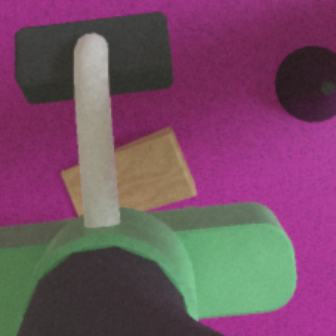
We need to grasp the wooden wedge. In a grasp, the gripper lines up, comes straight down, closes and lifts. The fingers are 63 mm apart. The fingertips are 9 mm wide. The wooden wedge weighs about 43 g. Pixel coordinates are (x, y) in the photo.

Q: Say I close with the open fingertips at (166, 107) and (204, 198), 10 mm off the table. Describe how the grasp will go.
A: It's held firmly, and lifts cleanly.
